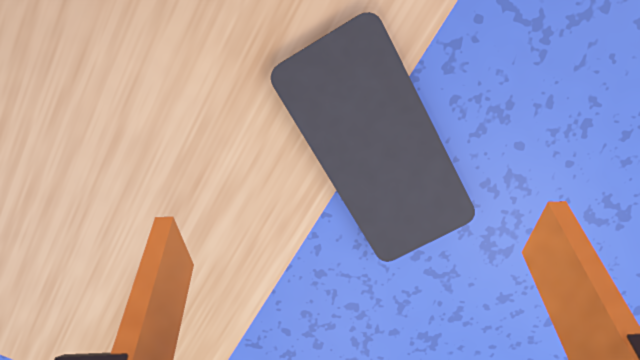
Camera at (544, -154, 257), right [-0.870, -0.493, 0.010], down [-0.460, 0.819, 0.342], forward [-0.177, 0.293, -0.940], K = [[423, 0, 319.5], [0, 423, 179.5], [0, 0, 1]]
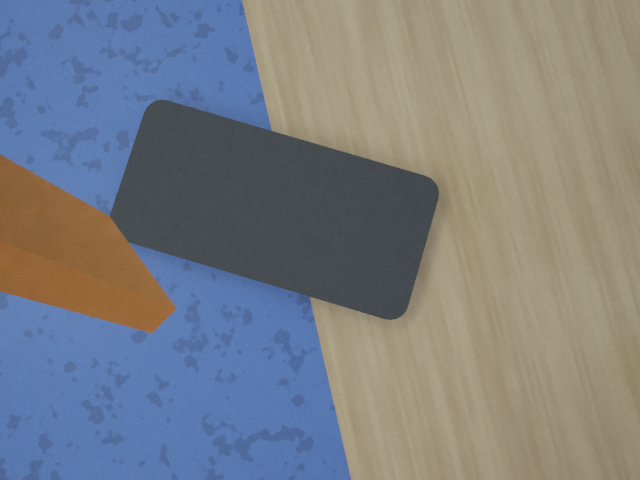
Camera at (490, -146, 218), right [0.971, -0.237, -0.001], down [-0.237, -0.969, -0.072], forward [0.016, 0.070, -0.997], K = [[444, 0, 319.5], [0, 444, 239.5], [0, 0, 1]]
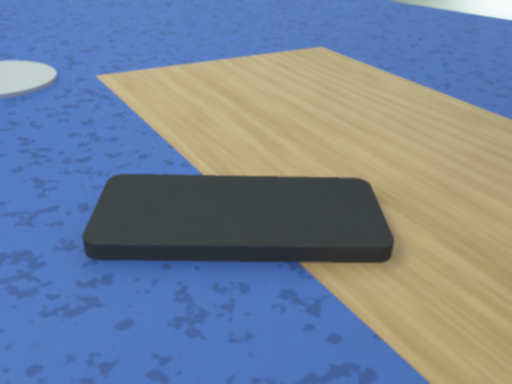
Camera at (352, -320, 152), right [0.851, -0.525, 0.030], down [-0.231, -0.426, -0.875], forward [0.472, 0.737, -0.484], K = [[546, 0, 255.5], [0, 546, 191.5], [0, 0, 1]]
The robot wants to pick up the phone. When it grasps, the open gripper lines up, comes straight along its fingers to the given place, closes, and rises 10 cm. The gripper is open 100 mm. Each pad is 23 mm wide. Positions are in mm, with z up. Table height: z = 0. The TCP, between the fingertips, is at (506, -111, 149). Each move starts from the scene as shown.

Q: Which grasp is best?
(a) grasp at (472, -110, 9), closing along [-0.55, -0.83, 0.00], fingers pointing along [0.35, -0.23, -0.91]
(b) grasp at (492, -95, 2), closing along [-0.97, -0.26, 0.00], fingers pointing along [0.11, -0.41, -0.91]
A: (a)

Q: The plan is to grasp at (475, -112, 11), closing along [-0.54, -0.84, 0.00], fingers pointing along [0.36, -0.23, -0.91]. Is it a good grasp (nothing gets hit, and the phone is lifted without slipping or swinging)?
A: Yes.

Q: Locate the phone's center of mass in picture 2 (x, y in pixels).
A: (274, 209)

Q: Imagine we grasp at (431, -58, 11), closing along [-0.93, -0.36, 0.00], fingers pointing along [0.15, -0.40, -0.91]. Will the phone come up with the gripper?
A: No

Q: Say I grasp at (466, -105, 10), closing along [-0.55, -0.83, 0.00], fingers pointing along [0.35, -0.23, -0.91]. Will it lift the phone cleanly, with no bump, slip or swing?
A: Yes

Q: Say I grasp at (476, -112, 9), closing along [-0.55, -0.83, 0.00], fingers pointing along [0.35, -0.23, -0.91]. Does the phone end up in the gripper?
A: Yes

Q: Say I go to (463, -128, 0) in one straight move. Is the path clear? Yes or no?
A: No

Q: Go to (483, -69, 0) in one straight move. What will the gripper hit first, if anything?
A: The phone
